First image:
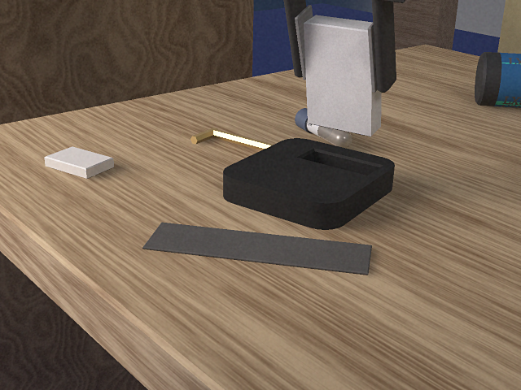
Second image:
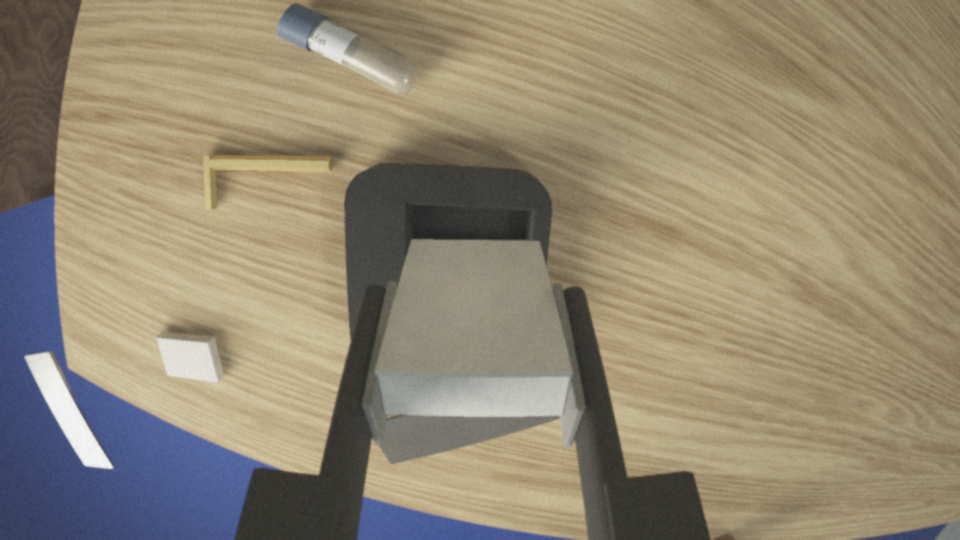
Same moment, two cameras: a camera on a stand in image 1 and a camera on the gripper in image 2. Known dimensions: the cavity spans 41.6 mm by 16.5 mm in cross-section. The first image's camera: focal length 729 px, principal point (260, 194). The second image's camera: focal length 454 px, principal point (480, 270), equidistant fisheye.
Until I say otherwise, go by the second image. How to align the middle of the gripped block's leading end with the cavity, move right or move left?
left

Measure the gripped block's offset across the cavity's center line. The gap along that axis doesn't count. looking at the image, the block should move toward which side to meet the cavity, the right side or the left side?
the left side

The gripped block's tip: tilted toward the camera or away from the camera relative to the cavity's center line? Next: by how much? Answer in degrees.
toward, 10°

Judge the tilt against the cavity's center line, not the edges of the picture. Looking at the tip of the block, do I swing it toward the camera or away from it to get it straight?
Away

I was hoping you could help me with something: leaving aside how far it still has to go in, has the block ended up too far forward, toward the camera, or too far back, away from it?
back

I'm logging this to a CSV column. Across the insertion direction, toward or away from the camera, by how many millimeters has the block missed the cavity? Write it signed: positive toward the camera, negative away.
-2

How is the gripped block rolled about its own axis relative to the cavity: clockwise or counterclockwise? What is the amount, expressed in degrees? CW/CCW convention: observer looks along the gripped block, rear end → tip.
counterclockwise, 3°

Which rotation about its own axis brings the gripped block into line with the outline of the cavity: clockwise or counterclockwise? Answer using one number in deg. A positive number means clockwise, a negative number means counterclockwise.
3
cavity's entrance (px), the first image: (339, 161)
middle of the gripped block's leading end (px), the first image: (343, 125)
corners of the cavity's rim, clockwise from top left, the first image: (299, 157), (314, 149), (380, 165), (366, 174)
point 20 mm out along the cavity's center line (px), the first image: (341, 126)
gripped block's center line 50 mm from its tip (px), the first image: (342, 36)
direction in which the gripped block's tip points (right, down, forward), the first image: [0.07, 0.84, 0.53]
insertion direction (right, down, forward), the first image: [-0.02, 0.92, 0.40]
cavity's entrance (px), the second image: (469, 231)
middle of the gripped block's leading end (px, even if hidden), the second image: (475, 257)
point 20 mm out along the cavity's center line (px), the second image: (467, 248)
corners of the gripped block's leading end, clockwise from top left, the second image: (414, 240), (536, 241), (534, 274), (416, 272)
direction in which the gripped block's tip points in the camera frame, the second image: [0.00, -0.50, 0.87]
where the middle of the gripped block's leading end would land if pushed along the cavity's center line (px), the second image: (475, 238)
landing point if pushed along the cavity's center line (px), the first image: (341, 163)

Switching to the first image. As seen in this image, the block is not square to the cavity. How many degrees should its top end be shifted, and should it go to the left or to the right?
4 degrees, to the right

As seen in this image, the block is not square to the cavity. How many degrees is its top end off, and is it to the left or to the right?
4 degrees, to the left

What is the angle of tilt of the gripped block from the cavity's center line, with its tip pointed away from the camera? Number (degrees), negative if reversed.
9
